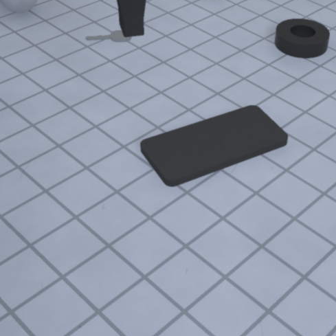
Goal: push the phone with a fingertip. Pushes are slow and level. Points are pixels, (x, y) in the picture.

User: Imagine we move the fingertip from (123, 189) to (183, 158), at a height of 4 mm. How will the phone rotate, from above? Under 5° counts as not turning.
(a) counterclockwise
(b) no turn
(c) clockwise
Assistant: b
